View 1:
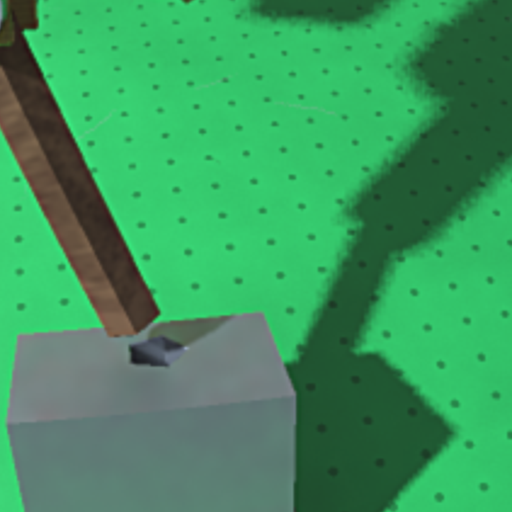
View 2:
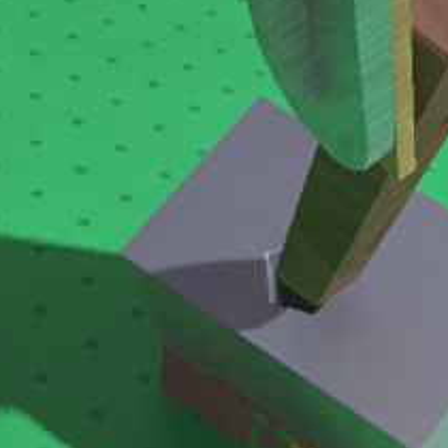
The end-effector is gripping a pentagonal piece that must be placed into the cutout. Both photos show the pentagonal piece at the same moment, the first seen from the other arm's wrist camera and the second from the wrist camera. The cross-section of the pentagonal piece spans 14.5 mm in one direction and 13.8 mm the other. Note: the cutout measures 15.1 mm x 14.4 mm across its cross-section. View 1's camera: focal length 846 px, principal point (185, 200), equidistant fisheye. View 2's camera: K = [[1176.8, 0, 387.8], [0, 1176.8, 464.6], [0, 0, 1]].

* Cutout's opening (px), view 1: (155, 351)
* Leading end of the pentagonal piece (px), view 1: (134, 322)
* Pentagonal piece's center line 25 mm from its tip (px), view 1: (91, 238)
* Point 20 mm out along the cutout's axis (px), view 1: (150, 282)
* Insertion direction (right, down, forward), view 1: [0.05, 0.93, 0.37]
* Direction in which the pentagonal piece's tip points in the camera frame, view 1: [0.40, 0.86, 0.32]
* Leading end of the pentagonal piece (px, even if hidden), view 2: (315, 264)
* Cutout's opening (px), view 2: (301, 276)
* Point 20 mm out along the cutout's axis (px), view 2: (285, 215)
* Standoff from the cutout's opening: 9 mm
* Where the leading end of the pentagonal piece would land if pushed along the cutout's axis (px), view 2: (321, 289)
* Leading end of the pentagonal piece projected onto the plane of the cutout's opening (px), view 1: (137, 353)

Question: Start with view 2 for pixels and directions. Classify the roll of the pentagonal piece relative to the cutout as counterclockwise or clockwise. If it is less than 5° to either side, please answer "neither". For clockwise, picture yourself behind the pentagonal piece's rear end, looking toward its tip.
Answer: Clockwise

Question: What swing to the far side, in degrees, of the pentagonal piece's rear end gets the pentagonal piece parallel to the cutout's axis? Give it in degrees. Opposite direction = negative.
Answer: +18

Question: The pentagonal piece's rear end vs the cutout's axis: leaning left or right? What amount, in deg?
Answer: 10° right

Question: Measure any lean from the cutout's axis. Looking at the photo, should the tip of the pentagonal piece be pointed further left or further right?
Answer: It should be pointed further right.

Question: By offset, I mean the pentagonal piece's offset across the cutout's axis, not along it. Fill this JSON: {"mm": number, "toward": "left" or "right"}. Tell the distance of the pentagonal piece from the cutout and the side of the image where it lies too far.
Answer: {"mm": 3, "toward": "right"}

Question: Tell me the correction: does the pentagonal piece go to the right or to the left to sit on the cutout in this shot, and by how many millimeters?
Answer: To the left, 3 millimeters

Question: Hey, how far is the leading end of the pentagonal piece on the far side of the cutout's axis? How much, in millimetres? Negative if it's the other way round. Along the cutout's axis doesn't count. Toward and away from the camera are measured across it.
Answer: -4

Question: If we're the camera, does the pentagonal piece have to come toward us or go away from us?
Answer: away from us

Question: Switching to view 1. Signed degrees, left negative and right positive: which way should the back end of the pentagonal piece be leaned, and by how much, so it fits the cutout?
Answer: +20°
